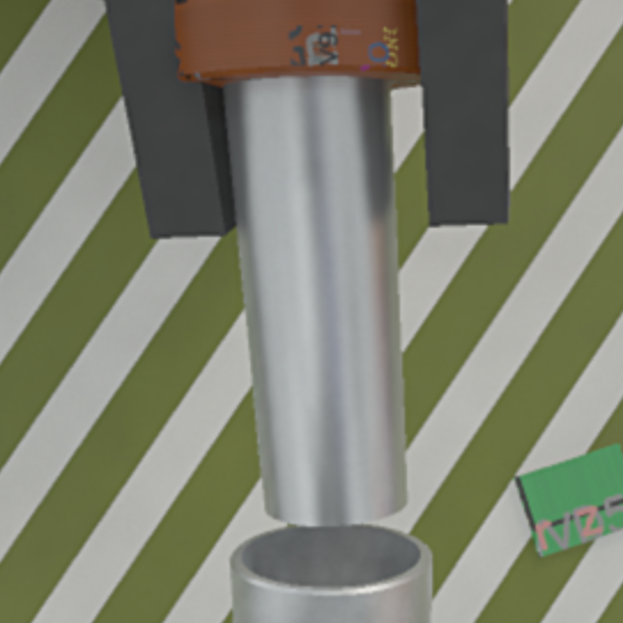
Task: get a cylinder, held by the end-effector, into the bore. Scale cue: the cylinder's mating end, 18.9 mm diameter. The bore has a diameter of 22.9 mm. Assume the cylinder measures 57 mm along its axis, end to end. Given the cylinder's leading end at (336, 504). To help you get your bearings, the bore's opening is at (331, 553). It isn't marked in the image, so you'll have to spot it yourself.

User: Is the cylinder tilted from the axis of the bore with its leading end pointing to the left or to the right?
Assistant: Right

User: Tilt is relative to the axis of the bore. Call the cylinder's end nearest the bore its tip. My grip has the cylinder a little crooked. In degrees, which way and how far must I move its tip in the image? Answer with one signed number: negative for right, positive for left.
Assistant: 3°

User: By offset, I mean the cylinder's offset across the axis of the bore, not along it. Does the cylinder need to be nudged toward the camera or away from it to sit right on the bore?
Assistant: Toward it

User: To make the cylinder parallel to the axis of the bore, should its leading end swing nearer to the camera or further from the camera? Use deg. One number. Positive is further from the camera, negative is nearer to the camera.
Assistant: +1
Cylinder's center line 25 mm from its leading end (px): (322, 307)
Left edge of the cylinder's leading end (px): (264, 508)
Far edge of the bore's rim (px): (331, 524)
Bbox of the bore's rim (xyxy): [240, 524, 420, 587]
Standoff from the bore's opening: 4.3 mm
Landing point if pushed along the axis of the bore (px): (337, 534)
